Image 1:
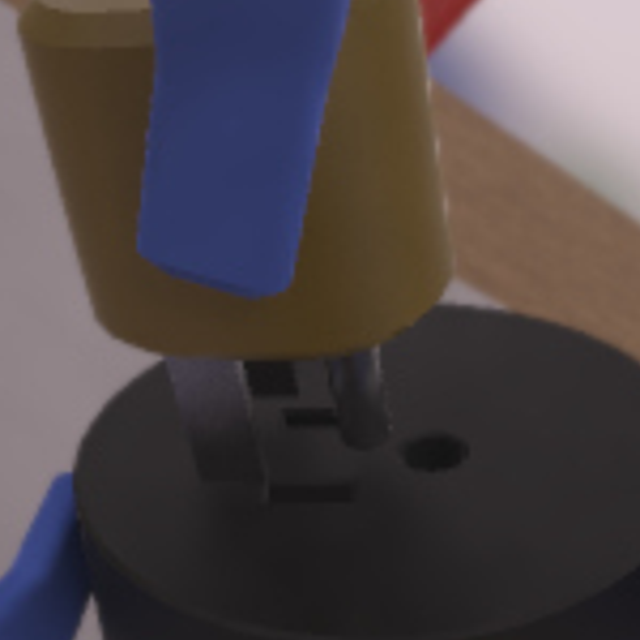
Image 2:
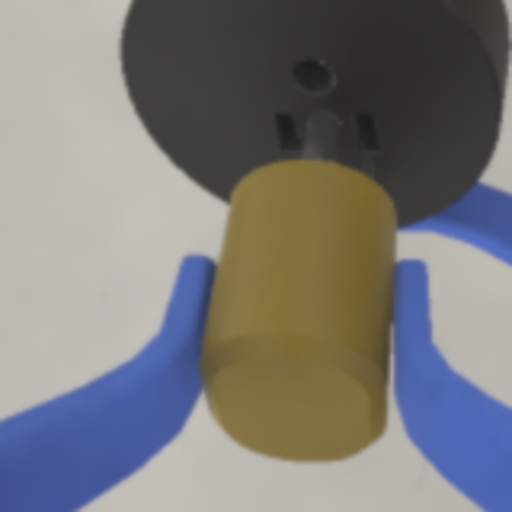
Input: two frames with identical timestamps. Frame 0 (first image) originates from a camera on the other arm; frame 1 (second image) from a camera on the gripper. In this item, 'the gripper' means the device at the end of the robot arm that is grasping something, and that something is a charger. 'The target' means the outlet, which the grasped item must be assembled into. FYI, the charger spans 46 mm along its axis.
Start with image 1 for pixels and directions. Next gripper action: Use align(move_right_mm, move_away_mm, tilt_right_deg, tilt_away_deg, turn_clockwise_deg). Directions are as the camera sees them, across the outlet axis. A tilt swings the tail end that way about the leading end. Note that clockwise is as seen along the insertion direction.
align(5.8, -0.4, 6, 6, -9)
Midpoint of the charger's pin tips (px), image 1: [306, 436]
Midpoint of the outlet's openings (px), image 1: [370, 452]
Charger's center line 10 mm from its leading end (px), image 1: [286, 349]
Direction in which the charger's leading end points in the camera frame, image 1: [0.11, 0.92, 0.36]
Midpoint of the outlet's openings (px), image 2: [320, 108]
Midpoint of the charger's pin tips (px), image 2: [326, 145]
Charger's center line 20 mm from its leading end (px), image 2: [313, 249]
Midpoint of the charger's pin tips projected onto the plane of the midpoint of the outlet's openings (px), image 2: [328, 137]
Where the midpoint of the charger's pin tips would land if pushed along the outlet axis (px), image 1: [307, 454]
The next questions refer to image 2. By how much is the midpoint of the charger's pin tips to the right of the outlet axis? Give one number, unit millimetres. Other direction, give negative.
2.7
